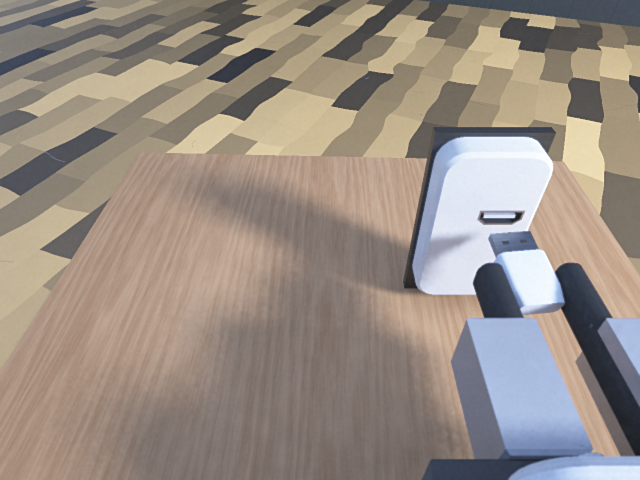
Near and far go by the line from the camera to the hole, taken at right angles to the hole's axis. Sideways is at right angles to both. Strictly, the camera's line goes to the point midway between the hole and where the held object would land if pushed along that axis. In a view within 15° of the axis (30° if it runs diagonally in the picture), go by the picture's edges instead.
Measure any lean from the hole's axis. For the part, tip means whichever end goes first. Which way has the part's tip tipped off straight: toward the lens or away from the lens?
Toward the lens, by 13°.
